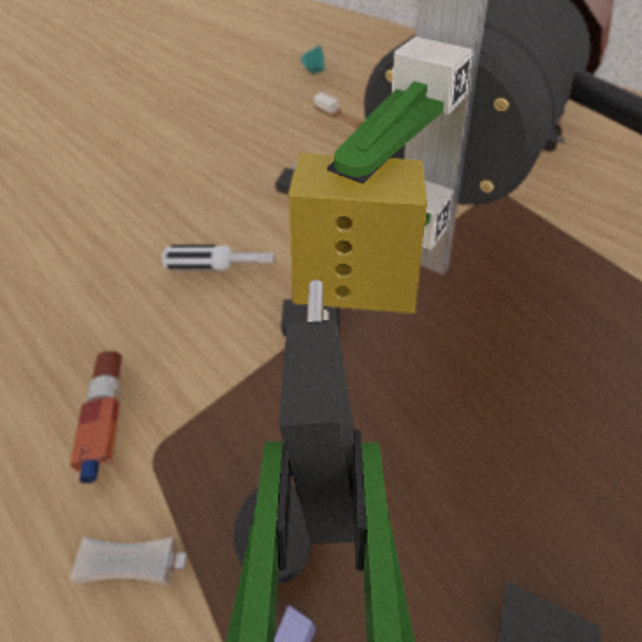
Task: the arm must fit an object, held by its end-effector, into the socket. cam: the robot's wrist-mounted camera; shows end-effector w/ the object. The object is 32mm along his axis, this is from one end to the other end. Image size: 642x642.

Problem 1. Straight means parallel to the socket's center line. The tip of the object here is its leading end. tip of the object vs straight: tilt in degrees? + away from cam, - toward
+2°

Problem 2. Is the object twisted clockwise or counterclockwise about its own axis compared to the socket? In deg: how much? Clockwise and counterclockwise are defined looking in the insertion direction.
8° counterclockwise

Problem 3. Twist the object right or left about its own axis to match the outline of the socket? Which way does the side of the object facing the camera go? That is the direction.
Right

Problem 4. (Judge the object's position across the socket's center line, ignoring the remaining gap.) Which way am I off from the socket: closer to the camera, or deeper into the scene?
Closer to the camera.

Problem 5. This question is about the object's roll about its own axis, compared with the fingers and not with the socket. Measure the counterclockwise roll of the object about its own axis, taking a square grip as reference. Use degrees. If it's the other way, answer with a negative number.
8

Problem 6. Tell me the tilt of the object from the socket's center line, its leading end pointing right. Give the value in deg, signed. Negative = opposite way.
-5

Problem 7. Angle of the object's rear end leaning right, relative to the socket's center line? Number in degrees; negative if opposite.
5

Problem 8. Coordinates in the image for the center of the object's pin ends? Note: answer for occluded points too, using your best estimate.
[323, 327]

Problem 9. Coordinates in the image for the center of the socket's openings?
[343, 259]

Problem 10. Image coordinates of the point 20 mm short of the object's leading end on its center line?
[323, 416]

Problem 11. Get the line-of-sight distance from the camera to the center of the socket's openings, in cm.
14.9 cm

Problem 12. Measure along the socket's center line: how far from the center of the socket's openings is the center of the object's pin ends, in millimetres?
27 mm

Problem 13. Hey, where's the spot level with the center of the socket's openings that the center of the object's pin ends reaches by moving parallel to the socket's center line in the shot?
[333, 242]

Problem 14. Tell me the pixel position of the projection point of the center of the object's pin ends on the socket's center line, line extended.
[335, 346]

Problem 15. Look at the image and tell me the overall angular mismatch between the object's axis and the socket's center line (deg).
6
